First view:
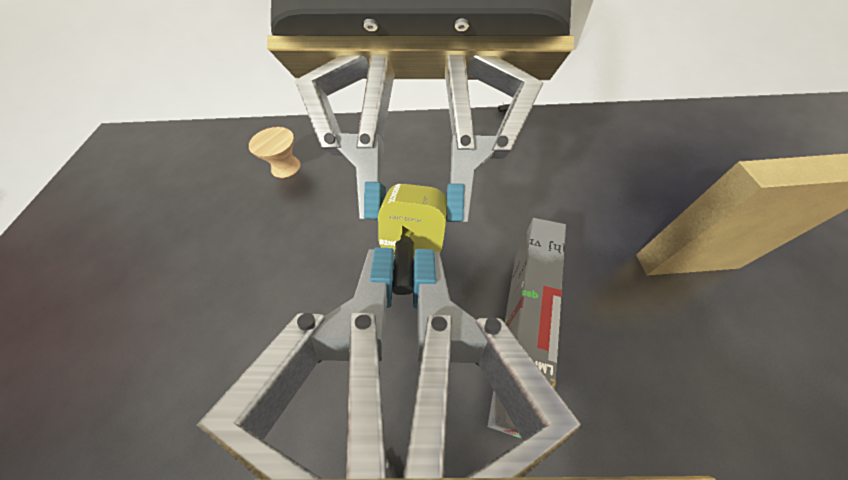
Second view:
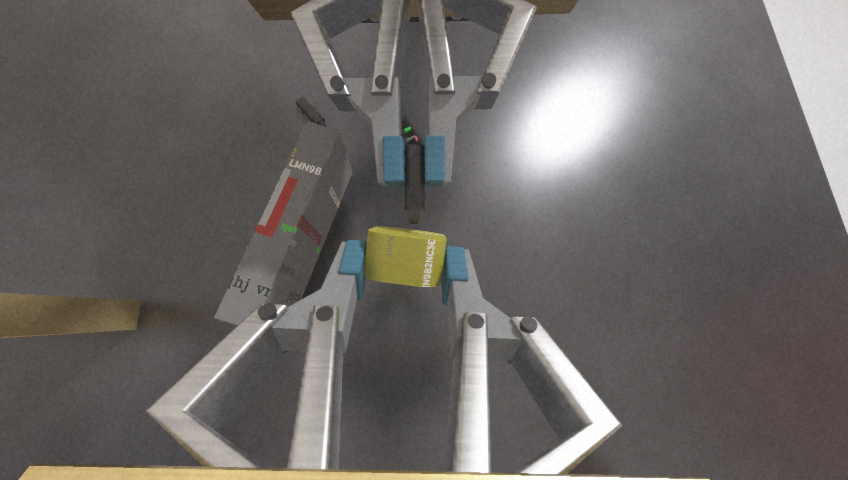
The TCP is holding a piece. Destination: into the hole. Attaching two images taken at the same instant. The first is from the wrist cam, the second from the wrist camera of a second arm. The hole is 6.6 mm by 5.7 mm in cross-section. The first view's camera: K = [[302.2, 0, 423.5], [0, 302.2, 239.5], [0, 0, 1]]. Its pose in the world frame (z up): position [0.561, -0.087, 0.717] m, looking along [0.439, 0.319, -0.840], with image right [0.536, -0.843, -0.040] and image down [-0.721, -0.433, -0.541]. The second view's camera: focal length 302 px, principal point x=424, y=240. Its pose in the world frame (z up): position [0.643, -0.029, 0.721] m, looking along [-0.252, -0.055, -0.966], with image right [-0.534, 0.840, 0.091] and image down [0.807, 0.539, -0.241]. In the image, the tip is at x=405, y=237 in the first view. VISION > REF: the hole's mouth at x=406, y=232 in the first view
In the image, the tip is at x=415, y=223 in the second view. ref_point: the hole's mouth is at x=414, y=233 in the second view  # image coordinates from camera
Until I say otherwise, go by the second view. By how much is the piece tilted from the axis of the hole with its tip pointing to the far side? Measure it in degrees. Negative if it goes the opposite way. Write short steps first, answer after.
If it were straight, the piece would be seen about 86° from end-on
It's seen about 90° from end-on
Its tail end leans 90 - 86 = 4° to the far side, so its tip points to the near side
Answer: -4
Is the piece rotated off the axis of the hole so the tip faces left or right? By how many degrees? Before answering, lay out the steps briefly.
Tip at x=415, y=223
20 mm back along its center line: x=414, y=168
If it were straight, that would be at x=421, y=168
The difference has a component of 7.1 px left
At about 2.76 px/mm, that's 7.1 / 2.76 = 2.6 mm
Its tail end leans asin(2.6 / 20) = 7° that way, so its tip points right
Answer: Right, 7°
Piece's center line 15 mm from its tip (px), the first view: x=403, y=262
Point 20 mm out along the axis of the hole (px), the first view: x=397, y=263
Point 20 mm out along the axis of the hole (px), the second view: x=420, y=178
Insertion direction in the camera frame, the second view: [-0.12, 0.99, 0.12]
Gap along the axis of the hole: 3.5 mm
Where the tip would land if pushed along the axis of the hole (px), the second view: x=414, y=233
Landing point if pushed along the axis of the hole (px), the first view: x=406, y=232
